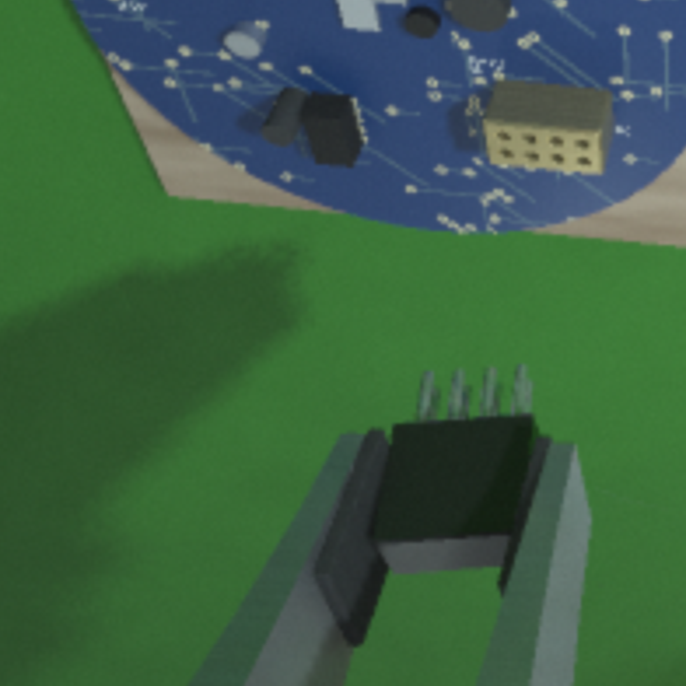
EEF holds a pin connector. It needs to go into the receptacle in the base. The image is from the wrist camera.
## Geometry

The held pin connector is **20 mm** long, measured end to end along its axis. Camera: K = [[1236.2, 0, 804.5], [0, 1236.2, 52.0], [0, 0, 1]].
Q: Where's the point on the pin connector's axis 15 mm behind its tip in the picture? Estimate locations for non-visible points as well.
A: (462, 506)
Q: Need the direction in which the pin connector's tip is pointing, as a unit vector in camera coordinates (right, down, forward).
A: [-0.07, -0.71, 0.70]
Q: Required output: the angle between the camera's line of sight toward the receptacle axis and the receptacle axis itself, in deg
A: 51°
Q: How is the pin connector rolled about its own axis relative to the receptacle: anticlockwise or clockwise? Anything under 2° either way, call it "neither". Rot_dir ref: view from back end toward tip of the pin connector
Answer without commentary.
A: Anticlockwise
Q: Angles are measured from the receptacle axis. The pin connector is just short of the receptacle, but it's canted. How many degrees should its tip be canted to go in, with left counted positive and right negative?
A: -8°
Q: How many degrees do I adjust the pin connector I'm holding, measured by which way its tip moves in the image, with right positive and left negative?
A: 8°
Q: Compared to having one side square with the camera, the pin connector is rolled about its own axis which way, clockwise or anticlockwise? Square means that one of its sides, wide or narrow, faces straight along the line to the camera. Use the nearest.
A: Anticlockwise
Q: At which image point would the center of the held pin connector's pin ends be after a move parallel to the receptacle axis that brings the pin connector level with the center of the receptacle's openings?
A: (543, 154)
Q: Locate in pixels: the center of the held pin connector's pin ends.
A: (478, 378)
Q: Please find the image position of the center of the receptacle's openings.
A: (543, 149)
